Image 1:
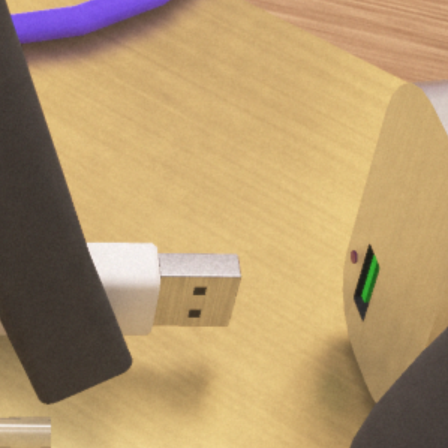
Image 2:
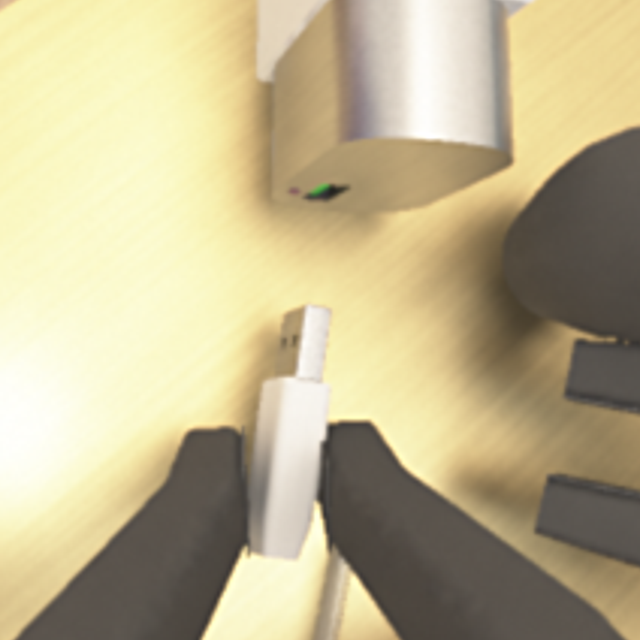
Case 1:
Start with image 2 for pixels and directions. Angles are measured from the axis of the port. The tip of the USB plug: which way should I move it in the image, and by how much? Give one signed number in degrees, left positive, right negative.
6°
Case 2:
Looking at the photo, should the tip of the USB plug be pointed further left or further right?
It should be pointed further left.
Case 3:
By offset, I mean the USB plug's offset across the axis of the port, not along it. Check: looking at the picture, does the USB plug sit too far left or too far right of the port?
Too far left
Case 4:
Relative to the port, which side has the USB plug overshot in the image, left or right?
Left
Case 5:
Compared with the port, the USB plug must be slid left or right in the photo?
Right
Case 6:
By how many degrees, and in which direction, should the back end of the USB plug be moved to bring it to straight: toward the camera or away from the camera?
4°, away from the camera
